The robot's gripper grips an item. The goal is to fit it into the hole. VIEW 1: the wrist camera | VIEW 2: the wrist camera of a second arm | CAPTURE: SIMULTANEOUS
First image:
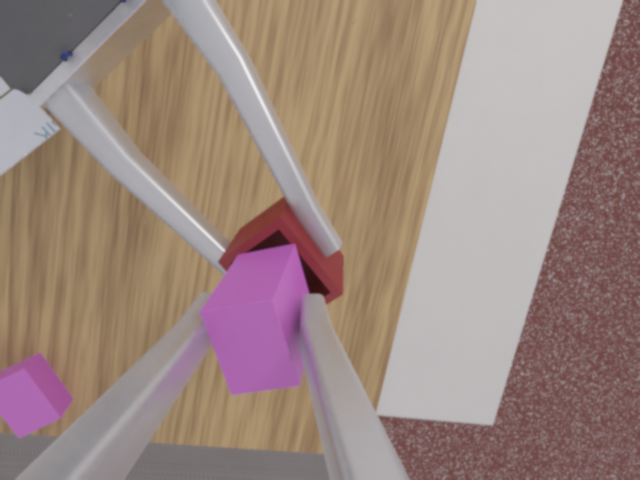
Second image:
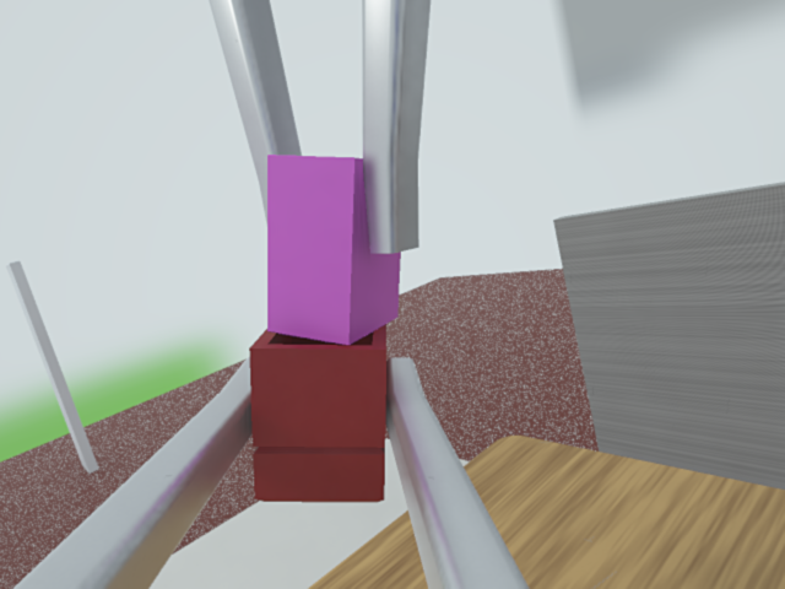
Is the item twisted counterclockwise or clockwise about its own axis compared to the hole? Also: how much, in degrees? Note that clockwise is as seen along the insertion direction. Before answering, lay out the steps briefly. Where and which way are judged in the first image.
Across its leading end, its midline runs from (250, 289) to (305, 279)
Matched to the hole, that would run from (255, 298) to (300, 269)
So it's rolled about 23° clockwise
Answer: Clockwise, 23°

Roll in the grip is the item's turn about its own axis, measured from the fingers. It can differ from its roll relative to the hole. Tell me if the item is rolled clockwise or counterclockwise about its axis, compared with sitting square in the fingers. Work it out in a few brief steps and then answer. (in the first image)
Across its leading end, its midline runs from (250, 289) to (305, 279)
Square in the fingers, that would run from (249, 282) to (306, 286)
So it's rolled about 16° counterclockwise
Answer: Counterclockwise

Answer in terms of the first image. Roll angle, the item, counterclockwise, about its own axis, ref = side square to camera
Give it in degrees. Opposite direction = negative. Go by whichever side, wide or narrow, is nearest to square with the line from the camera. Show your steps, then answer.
Across its leading end, its midline runs from (250, 289) to (305, 279)
Square to the camera, that would run from (250, 273) to (304, 295)
So it's rolled about 36° counterclockwise
Answer: 36

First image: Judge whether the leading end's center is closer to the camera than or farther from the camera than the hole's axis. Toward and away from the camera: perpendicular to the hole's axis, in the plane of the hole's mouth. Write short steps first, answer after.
The first image: leading end at (277, 284), hole at (280, 278)
The second image: leading end at (337, 324), hole at (327, 327)
Let g be the gap along the axis, d the offset away from the first image's camera, and s the offset to the right in the first image
s ≈ -0.4 mm
In the first image it looks 2.9 mm out along the axis: 0.47 g + 0.88 d = 2.9
In the second image it looks 1.0 mm out along the axis: 0.97 g + 0.12 d + 0.21 s = 1.0
Solving: g = 0.8 mm, d = 2.9 mm
Answer: Farther

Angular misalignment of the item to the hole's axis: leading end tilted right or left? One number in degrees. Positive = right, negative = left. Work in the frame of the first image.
2
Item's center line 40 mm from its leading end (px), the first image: (254, 341)
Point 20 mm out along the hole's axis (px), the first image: (272, 302)
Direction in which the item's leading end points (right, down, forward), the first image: [0.10, -0.37, 0.93]
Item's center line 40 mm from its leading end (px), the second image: (340, 178)
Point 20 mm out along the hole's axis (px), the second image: (326, 256)
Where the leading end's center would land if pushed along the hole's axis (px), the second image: (337, 326)
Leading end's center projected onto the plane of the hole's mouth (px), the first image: (277, 283)

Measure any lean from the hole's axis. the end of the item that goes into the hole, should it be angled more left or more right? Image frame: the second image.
right

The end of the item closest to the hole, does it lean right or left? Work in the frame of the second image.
It leans left.

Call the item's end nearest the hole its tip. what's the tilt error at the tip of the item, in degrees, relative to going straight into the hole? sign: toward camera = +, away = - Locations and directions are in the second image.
-2°

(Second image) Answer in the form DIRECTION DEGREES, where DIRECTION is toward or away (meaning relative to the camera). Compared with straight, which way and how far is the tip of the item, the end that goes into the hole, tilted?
away 2
